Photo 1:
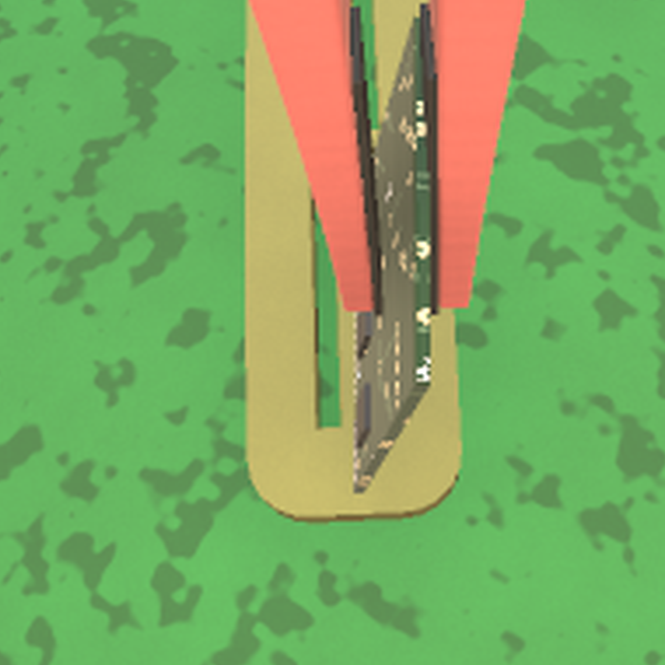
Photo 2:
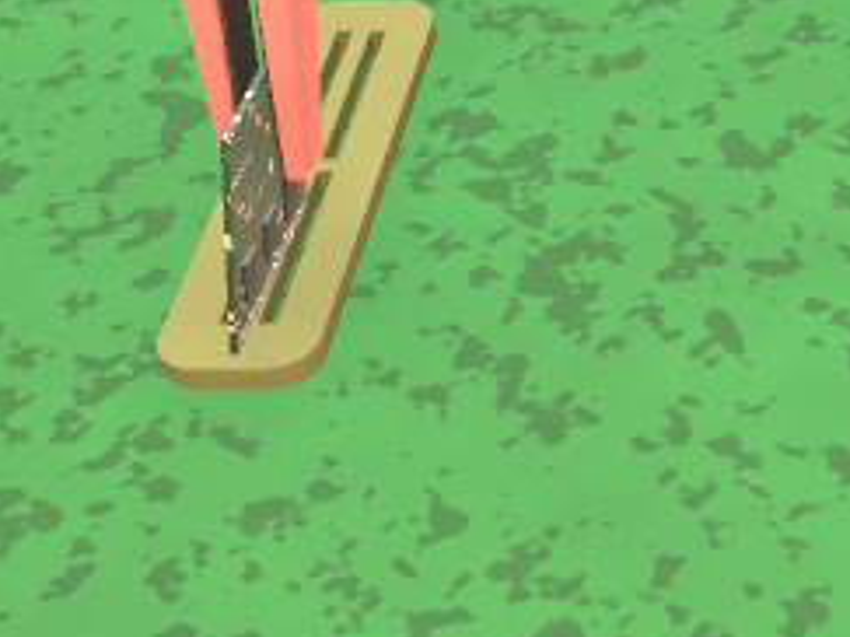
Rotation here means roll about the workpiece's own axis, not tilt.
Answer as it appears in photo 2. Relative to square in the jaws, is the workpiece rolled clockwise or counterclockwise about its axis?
clockwise
